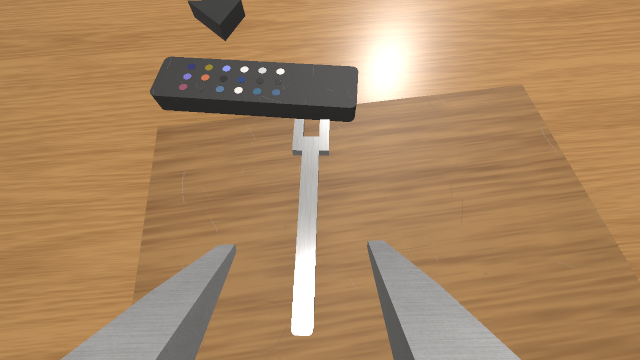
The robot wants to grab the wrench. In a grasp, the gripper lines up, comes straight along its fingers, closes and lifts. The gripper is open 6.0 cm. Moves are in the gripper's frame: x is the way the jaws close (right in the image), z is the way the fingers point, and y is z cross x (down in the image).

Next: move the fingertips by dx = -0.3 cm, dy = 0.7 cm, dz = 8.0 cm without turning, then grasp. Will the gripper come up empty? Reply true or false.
false

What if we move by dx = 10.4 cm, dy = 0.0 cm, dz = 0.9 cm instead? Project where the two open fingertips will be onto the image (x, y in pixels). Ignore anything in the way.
(454, 231) and (579, 228)

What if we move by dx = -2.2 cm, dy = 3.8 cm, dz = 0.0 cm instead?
(200, 314) and (320, 311)
